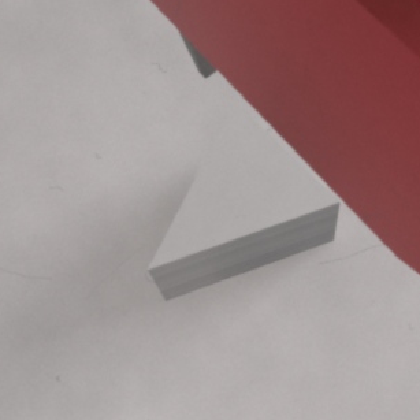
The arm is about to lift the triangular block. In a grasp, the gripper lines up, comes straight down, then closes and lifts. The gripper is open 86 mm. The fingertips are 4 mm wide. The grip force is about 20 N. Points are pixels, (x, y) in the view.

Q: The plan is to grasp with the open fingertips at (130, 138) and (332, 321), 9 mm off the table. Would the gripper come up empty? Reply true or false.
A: false
